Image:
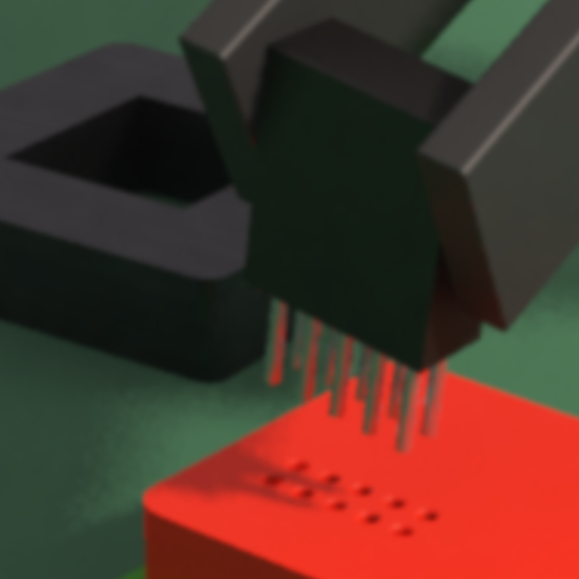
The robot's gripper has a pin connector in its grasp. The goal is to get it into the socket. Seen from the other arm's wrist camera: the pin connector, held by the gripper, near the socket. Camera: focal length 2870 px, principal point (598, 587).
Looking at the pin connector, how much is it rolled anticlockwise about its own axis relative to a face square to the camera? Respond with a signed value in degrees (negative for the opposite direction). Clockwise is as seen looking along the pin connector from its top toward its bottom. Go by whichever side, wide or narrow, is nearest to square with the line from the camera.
-35
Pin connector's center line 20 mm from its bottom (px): (375, 196)
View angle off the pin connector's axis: 57°
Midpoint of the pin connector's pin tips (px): (349, 406)
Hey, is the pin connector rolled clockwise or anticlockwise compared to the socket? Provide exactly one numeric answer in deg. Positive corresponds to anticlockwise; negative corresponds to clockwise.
0
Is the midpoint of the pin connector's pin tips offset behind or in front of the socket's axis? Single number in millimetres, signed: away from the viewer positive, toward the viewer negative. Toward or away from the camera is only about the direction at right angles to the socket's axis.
-0.1
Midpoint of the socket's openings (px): (349, 497)
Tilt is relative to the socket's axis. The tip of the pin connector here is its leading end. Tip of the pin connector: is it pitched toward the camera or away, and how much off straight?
Away, 6°
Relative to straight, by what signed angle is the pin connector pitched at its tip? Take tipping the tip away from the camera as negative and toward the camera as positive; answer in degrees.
-6°
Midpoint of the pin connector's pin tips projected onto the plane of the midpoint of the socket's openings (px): (348, 497)
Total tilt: 8°
